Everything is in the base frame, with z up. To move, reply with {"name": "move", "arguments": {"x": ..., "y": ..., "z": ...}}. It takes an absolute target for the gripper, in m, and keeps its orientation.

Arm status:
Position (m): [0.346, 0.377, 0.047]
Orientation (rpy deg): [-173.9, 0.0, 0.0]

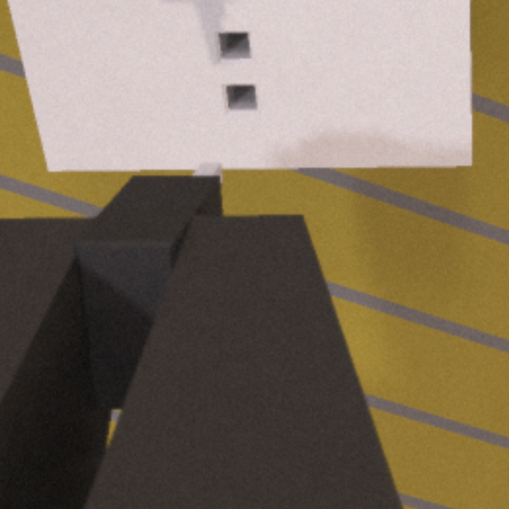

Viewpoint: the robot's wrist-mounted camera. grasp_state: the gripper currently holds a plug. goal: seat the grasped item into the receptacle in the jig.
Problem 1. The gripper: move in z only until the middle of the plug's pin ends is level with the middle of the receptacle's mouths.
{"name": "move", "arguments": {"x": 0.346, "y": 0.377, "z": 0.032}}
